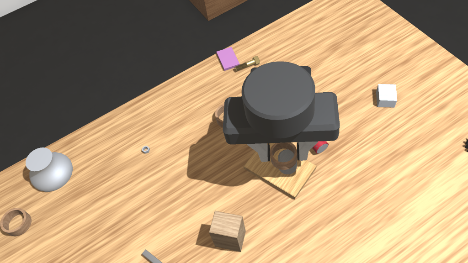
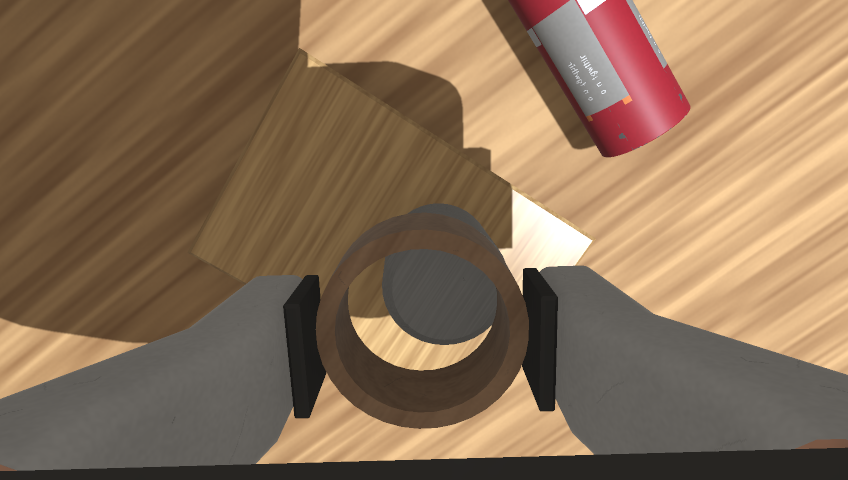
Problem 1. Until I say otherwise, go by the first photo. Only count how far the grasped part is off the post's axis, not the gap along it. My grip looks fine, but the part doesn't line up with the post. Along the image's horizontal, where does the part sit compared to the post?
To the left of it.
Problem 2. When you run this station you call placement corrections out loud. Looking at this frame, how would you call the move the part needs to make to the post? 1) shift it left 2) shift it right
2
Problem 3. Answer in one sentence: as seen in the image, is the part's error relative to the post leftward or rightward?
Its error is leftward.
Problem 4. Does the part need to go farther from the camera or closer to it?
Farther from the camera, by 2.2 mm.
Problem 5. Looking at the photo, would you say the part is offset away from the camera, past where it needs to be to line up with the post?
No
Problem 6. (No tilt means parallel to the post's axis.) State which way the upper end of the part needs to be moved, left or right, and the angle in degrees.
Right, 2 degrees
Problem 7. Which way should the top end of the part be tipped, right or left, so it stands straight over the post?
It should be tipped right.
